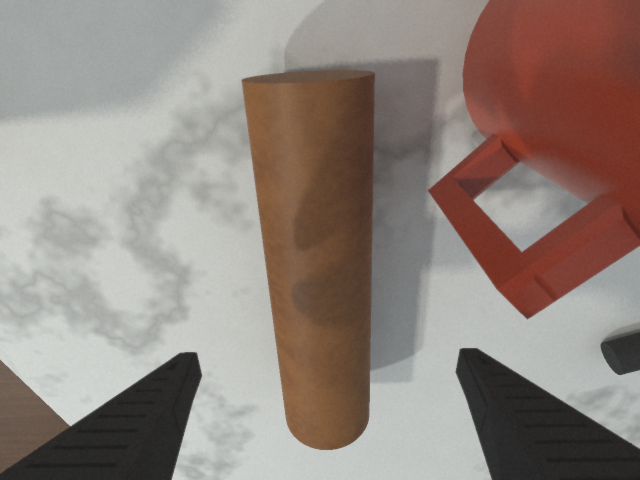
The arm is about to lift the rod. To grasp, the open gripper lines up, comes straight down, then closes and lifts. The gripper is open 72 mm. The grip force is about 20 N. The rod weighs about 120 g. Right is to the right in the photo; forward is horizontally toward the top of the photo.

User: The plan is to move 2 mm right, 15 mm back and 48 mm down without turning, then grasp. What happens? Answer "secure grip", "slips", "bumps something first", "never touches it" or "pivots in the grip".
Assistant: secure grip

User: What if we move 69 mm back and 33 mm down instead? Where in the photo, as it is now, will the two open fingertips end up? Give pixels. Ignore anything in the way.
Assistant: (243, 425) and (408, 423)

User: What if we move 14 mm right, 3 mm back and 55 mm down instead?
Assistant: (272, 271) and (449, 267)

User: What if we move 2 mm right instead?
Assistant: (206, 364) and (464, 360)
